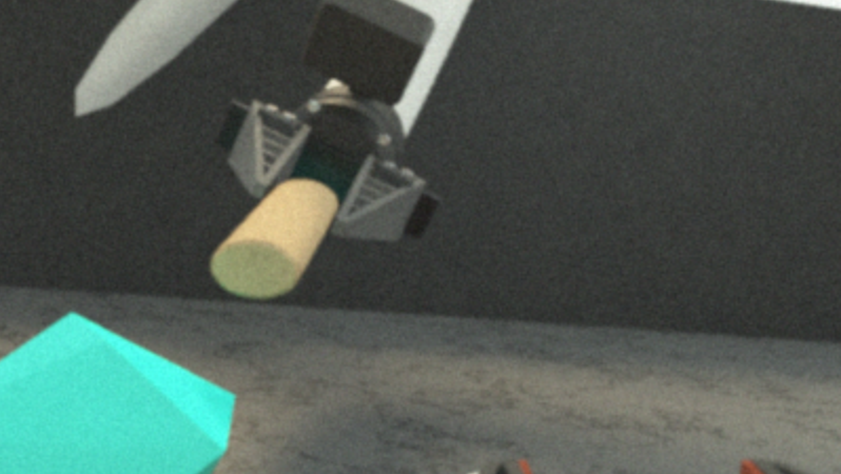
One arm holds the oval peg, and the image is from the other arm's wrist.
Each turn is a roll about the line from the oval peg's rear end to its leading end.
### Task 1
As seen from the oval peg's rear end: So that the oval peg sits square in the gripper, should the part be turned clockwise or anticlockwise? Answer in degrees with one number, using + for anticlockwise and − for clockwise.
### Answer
20

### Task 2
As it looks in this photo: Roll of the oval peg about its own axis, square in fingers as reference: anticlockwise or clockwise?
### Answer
anticlockwise

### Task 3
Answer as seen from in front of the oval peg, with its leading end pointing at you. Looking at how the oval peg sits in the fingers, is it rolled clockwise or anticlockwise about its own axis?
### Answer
anticlockwise

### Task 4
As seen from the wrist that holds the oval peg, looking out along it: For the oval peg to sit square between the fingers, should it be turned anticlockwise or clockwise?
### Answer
anticlockwise
